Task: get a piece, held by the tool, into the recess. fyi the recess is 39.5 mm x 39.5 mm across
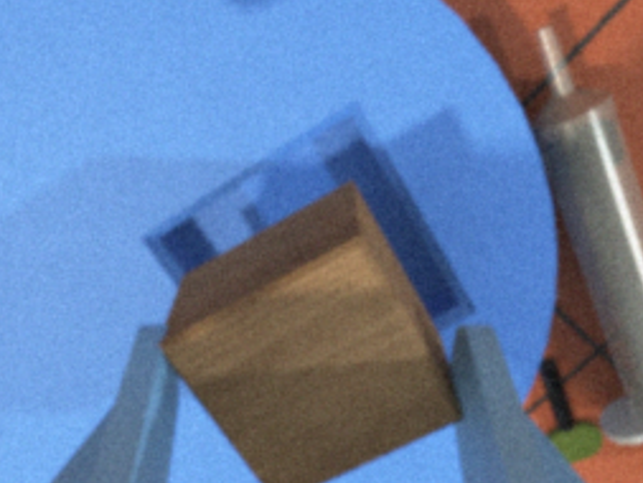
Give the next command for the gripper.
Tilt the piece's rear end 2° nearer to the camera, pivoting on its leading end. Shift the piece 3.0 mm nearer to the camera. Then slide it straight in.

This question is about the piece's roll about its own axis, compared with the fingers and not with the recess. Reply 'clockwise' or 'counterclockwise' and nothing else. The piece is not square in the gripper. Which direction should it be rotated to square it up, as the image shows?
clockwise

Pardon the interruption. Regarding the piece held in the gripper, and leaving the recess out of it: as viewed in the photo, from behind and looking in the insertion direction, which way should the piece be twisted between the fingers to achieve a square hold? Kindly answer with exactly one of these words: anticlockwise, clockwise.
clockwise

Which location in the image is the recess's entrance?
(312, 275)

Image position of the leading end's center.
(314, 305)

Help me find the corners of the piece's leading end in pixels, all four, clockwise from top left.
(191, 275), (349, 185), (433, 334), (284, 408)

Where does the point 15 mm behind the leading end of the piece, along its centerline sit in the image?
(314, 345)

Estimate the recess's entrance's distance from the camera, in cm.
14.2 cm

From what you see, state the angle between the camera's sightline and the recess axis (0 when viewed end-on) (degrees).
20

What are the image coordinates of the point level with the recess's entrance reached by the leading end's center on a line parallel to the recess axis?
(314, 291)

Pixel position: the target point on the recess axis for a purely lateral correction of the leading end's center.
(312, 288)
